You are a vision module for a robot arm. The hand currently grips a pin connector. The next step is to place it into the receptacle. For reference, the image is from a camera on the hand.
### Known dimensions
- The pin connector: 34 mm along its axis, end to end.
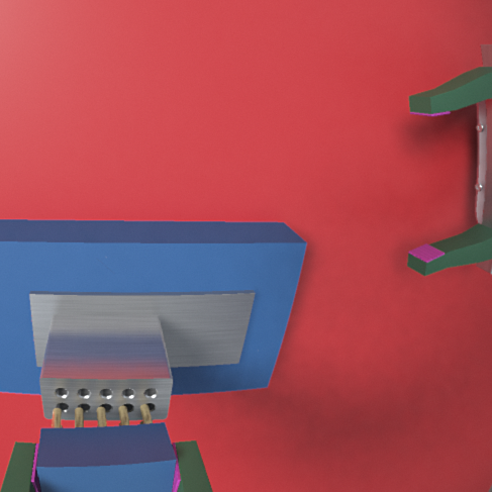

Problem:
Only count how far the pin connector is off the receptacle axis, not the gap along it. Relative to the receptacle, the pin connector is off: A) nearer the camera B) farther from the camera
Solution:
B
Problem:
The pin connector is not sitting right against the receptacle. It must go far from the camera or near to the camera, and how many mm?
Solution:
Near to the camera, by 7 mm.
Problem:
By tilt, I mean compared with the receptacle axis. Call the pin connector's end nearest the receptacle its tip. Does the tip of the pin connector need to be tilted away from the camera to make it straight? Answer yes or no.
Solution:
no
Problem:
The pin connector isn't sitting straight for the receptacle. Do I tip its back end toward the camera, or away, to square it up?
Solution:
Away
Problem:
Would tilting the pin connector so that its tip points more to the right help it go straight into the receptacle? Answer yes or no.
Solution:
yes
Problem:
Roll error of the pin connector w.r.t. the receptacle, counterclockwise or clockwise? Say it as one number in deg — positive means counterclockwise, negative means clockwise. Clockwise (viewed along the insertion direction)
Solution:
1
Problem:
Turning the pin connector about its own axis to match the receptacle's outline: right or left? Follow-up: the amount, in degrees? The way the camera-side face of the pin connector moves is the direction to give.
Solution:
right, 1°
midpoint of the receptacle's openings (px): (106, 401)
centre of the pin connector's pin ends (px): (101, 418)
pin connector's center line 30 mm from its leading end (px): (106, 476)
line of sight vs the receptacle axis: 47°
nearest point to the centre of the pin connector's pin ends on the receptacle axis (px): (106, 405)
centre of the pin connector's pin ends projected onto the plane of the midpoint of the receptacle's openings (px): (101, 414)
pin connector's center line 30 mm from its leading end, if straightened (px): (101, 485)
